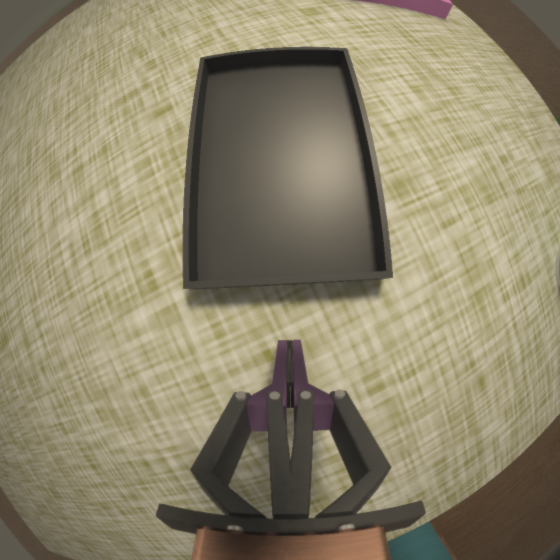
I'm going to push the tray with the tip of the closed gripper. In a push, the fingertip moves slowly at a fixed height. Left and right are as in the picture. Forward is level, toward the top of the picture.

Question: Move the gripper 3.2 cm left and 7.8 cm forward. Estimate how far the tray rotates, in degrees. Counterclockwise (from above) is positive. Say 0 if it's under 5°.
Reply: -11
